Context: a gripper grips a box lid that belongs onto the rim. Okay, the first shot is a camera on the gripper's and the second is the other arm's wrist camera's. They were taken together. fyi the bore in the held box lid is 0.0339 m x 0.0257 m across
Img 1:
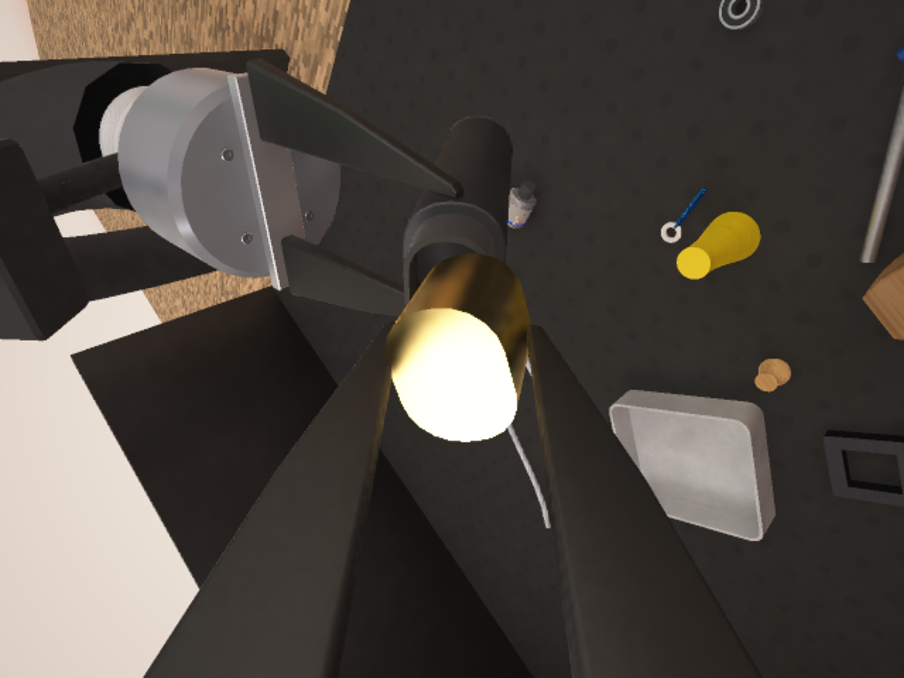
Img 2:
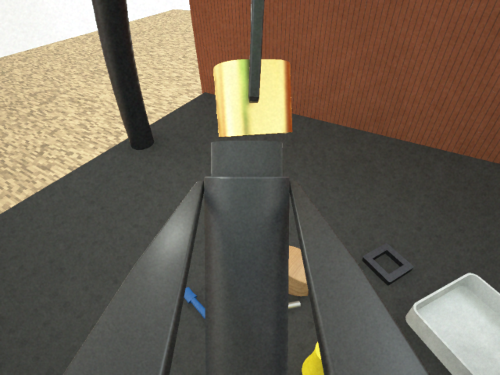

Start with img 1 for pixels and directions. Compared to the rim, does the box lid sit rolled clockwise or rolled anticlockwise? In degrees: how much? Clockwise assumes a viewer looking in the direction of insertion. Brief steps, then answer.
Across its leading end, its midline runs from [431, 321] to [527, 307]
Matched to the rim, that would run from [428, 308] to [528, 321]
So it's rolled about 18° anticlockwise
Final answer: 18° anticlockwise
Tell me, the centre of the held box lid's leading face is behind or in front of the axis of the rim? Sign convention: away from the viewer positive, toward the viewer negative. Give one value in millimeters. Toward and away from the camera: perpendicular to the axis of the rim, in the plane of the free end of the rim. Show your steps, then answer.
Img 1: leading end at [477, 314], rim at [447, 289]
Img 2: leading end at [255, 134], rim at [246, 143]
Let g be the gap along the axis, d the offset away from img 1's camera, and s the offset to the right in img 1
s ≈ 9.6 mm
In img 1 it looks 4.9 mm out along the axis: 0.51 g + 0.86 d - 0.05 s = 4.9
In img 2 it looks 4.3 mm out along the axis: 1.0 g + 0.01 d - 0.1 s = 4.3
Solving: g = 5.2 mm, d = 3.2 mm
Final answer: 3.2
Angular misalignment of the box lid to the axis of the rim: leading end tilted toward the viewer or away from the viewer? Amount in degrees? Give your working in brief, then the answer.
If it were straight, the box lid would be seen about 33° from end-on
It's seen about 30° from end-on
Its rear end leans 33 - 30 = 3° toward the viewer, so its leading end points away from the viewer
Final answer: 3° away
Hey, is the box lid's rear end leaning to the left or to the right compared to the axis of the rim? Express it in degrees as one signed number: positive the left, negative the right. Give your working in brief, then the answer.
Leading end at [477, 314]
30 mm back along its center line: [452, 374]
If it were straight, that would be at [468, 383]
The difference has a component of 17.6 px to the left
At about 4.3 px/mm, that's 17.6 / 4.3 = 4.1 mm
Its rear end leans asin(4.1 / 30) = 8° that way, so its leading end points to the right
Final answer: 8
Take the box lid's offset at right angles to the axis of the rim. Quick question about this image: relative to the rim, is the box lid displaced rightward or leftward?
It's displaced rightward.
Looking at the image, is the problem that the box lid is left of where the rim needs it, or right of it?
It's right of it.
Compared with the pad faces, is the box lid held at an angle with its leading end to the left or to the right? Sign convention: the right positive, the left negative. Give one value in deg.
12
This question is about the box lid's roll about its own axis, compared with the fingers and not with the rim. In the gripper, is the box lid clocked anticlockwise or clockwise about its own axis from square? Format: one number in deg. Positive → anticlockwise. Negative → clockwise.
17
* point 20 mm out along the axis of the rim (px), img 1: [438, 328]
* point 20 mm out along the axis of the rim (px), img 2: [246, 100]
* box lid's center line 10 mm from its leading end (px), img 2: [254, 114]
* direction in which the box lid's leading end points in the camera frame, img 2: [0.07, 0.98, 0.19]
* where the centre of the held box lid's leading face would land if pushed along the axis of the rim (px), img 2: [255, 145]
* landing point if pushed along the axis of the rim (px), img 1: [478, 305]
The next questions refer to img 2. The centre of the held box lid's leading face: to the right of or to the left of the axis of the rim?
right
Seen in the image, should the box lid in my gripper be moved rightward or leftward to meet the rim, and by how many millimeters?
Leftward, 4.3 mm
